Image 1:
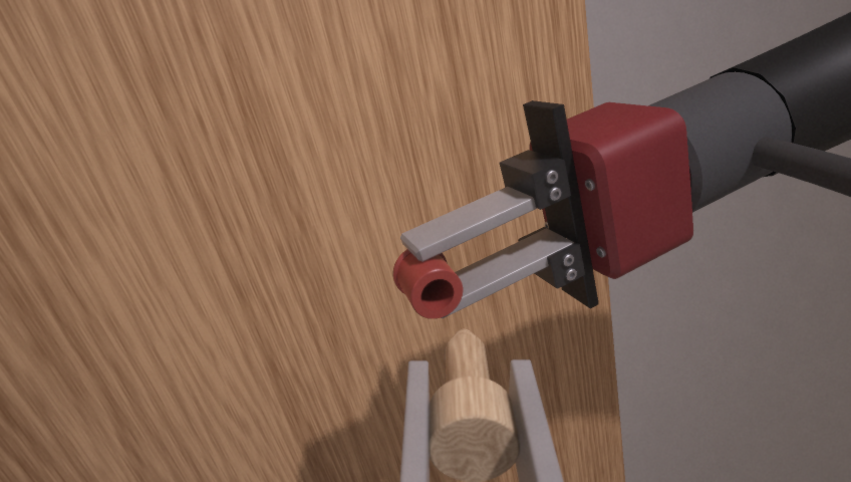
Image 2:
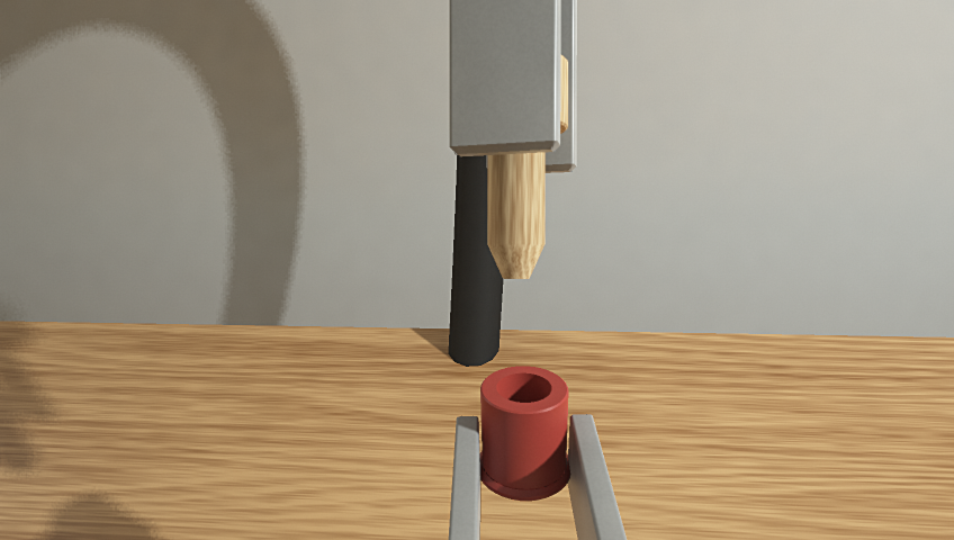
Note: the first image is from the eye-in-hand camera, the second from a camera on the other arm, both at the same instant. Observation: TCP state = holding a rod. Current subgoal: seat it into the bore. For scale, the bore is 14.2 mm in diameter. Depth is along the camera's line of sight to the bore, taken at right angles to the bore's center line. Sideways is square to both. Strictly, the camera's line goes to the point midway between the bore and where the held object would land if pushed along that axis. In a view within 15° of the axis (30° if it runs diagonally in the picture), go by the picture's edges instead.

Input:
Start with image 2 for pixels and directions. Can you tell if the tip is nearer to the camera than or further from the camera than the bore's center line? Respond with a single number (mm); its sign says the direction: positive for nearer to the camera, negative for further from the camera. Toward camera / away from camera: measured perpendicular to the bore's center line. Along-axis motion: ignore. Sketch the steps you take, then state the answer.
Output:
Image 2: tip at (516, 278), bore at (524, 387)
Image 1: tip at (463, 336), bore at (437, 294)
Let g be the gap along the axis, d the offset away from image 2's camera, and s the offset to the right in image 2
s ≈ -1.9 mm
In image 2 it looks 25.6 mm out along the axis: 0.85 g + 0.53 d = 25.6
In image 1 it looks -1.1 mm across the axis (right is positive): -0.95 d + 0.31 s = -1.1
Solving: g = 29.8 mm, d = 0.5 mm
Answer: -0.5

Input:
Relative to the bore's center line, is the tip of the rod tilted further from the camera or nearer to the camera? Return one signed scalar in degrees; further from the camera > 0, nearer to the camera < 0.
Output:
-18
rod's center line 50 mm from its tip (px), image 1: (473, 447)
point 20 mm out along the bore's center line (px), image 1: (454, 318)
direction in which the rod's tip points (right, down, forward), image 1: [0.01, -0.43, 0.90]
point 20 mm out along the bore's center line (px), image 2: (524, 316)
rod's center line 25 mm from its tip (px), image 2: (516, 174)
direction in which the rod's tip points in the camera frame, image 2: [0.00, 1.00, 0.03]
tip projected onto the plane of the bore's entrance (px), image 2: (516, 386)
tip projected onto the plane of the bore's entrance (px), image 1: (437, 299)

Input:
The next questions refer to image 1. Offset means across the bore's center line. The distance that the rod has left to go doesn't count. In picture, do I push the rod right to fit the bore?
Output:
Yes

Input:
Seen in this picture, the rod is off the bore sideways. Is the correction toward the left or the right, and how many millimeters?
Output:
Toward the right, 1.1 mm
